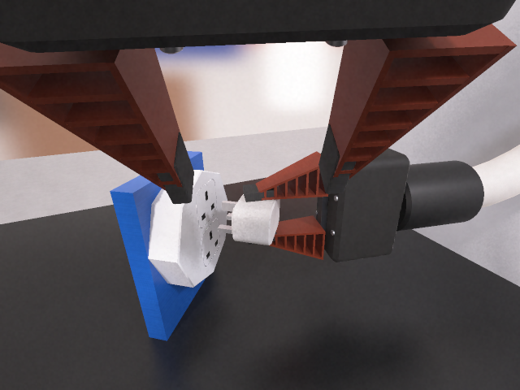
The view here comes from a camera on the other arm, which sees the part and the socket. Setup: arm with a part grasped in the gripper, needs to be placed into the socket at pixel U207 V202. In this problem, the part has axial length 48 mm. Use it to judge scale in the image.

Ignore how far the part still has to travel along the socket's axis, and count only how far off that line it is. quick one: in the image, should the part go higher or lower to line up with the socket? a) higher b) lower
a
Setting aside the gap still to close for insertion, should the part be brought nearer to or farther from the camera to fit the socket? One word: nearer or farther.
farther
